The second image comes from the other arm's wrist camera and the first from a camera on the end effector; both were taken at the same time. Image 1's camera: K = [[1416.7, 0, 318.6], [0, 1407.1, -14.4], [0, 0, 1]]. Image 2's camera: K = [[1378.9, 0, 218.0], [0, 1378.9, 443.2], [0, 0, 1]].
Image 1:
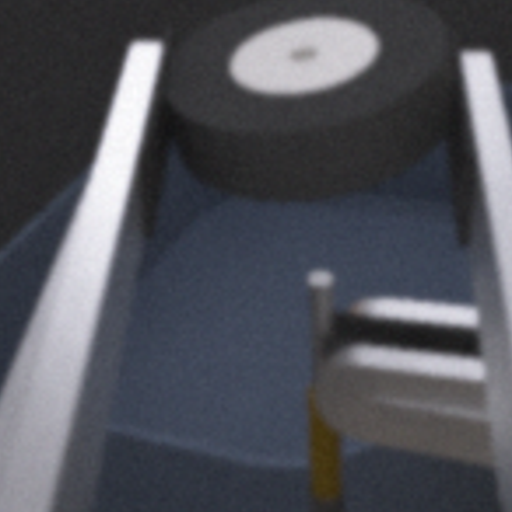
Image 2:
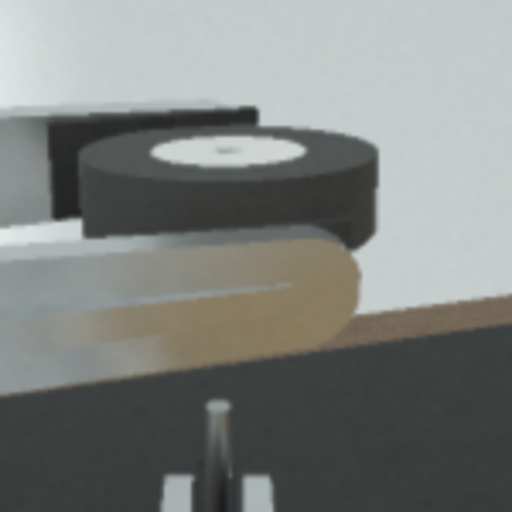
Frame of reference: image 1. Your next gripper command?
Tilt the gripped pulley's tail end 7.8 degrees to the right, pivoting on its leading end. Move the gripped pulley 1.1 mm nearer to the camera. Then slide it straight on.

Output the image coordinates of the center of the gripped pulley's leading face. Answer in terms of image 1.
(317, 124)

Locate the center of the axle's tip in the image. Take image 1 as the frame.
(320, 278)

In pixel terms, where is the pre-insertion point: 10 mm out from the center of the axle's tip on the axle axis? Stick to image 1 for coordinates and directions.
(318, 217)

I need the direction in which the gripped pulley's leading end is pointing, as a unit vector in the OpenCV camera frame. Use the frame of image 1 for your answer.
[0.16, 0.89, 0.43]

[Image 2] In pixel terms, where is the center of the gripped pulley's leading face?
(229, 234)

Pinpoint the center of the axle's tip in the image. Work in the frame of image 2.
(218, 406)

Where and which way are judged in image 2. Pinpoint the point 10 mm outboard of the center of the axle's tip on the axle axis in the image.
(219, 336)

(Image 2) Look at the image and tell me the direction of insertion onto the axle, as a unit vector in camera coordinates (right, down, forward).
[-0.01, 0.86, 0.50]

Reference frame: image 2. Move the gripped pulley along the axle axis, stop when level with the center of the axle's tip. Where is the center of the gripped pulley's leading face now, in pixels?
(226, 405)

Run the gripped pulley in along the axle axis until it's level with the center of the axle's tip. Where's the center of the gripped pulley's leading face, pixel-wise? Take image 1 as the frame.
(321, 273)
